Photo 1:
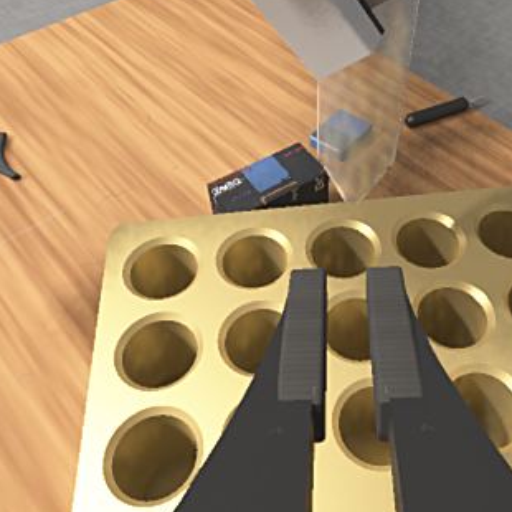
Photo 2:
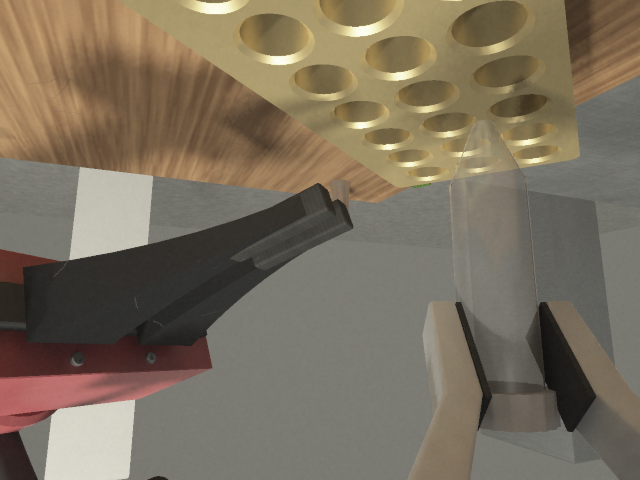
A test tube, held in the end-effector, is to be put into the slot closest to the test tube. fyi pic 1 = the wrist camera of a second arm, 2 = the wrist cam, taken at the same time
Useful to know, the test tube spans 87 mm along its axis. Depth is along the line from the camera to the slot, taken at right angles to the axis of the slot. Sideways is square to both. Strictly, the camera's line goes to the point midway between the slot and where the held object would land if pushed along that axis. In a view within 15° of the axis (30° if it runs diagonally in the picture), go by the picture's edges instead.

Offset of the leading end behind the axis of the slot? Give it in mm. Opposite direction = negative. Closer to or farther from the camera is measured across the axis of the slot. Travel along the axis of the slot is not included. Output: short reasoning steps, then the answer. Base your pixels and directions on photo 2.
Photo 2: leading end at (482, 123), slot at (489, 30)
Photo 1: leading end at (352, 198), slot at (343, 247)
Let g be the gap along the axis, d the offset away from photo 2's camera, and s the offset to the right in photo 2
s ≈ -4.0 mm
In photo 2 it looks 26.0 mm out along the axis: 0.83 g + 0.56 d + 0.01 s = 26.0
In photo 1 it looks 1.9 mm across the axis (right is positive): 1.0 d - 0.05 s = 1.9
Solving: g = 30.2 mm, d = 1.7 mm
Answer: 1.7
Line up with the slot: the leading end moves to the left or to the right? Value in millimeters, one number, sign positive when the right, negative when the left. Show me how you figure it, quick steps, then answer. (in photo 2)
Leading end at (482, 123), slot at (489, 30)
Gap along the axis ≈ 30.3 mm
Pushed straight in, it lands at (476, 36)
Its miss has a component of 13.4 px to the left
Scale that way ≈ 3.37 px/mm
Offset = 13.4 / 3.37 = 4.0 mm
Answer: 4.0
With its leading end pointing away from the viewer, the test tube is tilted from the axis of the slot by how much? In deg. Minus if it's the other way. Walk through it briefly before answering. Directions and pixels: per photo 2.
If it were straight, the test tube would be seen about 66° from end-on
It's seen about 66° from end-on
Its tail end leans 66 - 66 = 0°
Answer: 0
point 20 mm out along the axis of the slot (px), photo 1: (345, 210)
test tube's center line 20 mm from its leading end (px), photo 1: (356, 149)
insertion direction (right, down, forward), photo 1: [-0.02, 0.65, 0.76]
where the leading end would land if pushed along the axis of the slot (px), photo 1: (348, 257)
